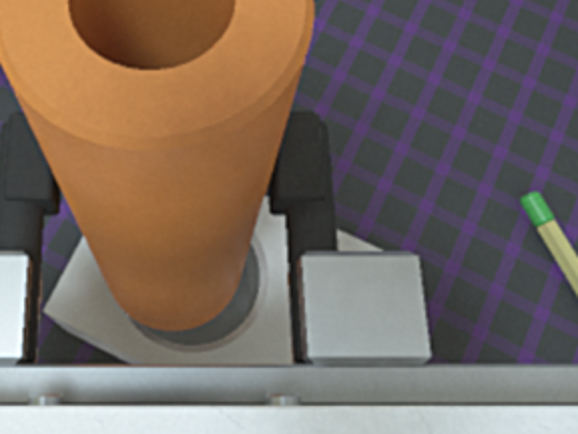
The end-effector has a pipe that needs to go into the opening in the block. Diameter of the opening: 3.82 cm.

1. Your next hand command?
Tilt the pipe's top 3° down in the image, pivoting on its tip. Move the pipe 5 mm right and 3 mm down in the image. Then guide it straight in.
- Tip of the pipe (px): (172,260)
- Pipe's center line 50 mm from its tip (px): (168,202)
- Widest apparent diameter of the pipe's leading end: 138 px
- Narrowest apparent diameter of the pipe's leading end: 135 px
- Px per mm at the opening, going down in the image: 3.6
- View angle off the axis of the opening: 10°
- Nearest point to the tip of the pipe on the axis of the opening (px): (191,271)
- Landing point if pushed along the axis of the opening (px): (172,261)
